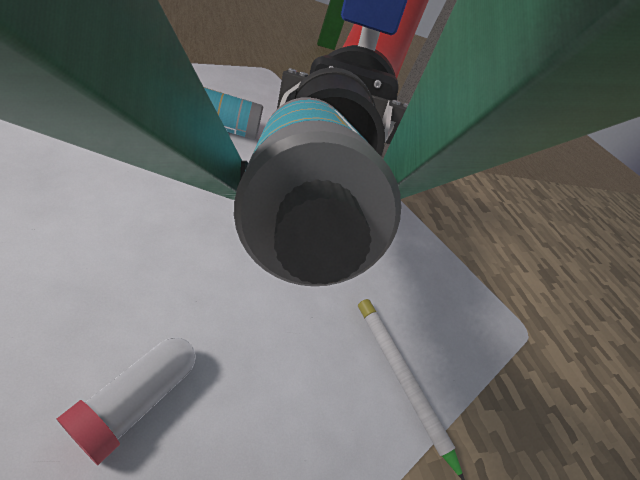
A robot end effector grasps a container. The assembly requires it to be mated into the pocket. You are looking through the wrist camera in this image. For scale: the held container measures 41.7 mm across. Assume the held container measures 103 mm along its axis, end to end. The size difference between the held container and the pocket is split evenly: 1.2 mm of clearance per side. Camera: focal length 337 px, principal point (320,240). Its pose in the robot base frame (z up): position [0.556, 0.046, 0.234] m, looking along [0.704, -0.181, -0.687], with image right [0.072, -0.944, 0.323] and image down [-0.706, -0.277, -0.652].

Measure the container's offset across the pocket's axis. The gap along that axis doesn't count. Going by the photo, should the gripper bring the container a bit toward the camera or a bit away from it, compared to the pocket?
A bit away from the camera, 2.4 mm.

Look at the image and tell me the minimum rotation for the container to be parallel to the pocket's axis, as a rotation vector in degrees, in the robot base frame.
[0, -8, -2]

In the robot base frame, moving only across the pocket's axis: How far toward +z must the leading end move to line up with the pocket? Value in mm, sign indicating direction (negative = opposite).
2.1

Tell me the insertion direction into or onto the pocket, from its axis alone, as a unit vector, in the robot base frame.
[0.98, 0.00, -0.20]

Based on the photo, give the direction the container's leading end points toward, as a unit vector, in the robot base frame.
[0.94, 0.03, -0.33]

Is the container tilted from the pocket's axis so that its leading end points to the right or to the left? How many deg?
4° left

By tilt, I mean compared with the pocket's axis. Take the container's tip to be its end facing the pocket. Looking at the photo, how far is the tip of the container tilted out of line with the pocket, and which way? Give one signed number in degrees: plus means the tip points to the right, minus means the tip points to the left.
-4°

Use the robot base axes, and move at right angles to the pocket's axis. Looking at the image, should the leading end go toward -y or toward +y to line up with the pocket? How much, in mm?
13.8 mm -y

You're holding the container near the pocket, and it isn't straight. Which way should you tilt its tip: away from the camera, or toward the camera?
toward
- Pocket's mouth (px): (334,142)
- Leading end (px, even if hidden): (306,143)
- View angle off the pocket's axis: 18°
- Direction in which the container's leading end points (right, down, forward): [-0.07, -0.46, 0.89]
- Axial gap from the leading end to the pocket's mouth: 9.2 mm
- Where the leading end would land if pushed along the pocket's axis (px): (307,137)
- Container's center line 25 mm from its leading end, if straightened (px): (304,162)
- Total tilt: 8°
